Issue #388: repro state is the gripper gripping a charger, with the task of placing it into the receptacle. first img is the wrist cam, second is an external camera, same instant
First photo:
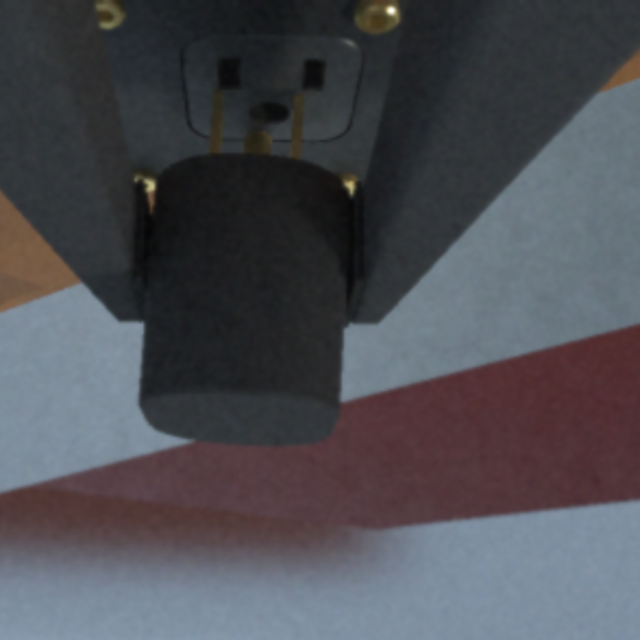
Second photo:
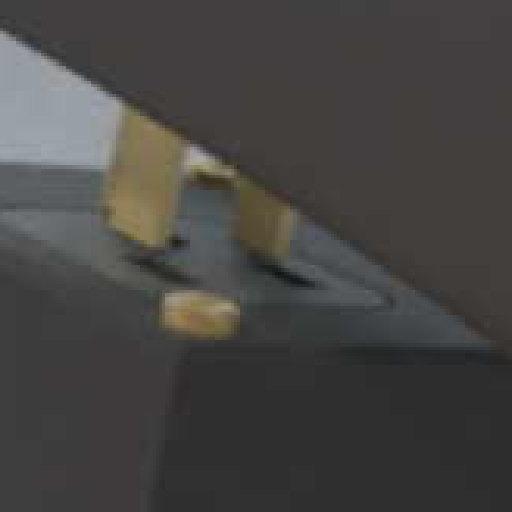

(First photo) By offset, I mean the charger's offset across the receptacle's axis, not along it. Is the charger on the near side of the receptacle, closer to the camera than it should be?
No

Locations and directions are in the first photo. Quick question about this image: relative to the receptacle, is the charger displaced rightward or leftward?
It's displaced leftward.

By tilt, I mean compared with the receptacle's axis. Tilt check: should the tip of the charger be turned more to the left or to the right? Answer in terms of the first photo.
left

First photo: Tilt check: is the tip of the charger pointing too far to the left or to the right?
right
